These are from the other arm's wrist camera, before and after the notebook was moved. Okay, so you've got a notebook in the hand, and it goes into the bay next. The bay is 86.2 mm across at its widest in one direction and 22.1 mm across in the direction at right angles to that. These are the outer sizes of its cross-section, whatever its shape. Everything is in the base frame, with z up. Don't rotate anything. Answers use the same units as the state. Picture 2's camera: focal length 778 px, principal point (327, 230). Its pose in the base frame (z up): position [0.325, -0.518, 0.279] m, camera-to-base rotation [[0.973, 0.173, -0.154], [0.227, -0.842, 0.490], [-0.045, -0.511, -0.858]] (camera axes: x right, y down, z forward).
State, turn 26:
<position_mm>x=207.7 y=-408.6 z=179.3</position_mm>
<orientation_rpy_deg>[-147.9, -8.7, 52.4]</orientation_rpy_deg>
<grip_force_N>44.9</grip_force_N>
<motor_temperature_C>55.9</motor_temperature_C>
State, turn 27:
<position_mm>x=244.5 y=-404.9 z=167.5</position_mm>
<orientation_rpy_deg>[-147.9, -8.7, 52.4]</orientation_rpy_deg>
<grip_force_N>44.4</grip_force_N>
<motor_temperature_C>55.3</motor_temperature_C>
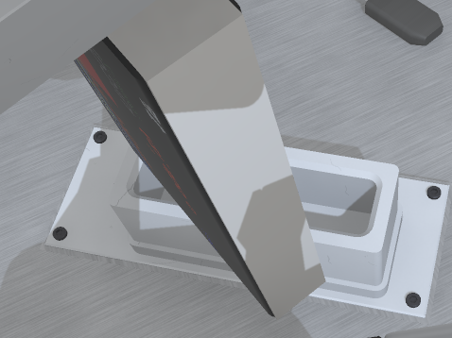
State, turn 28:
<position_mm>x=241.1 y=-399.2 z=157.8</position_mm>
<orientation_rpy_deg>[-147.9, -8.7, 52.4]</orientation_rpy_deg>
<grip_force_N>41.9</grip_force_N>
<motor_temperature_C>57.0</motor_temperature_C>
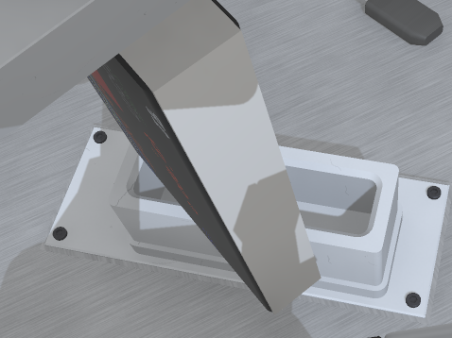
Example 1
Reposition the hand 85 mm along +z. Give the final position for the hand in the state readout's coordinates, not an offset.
x=241.1 y=-399.2 z=242.8

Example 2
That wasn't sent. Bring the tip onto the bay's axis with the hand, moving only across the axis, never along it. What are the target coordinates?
x=248.6 y=-387.7 z=158.8

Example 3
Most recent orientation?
[-147.9, -8.7, 52.4]
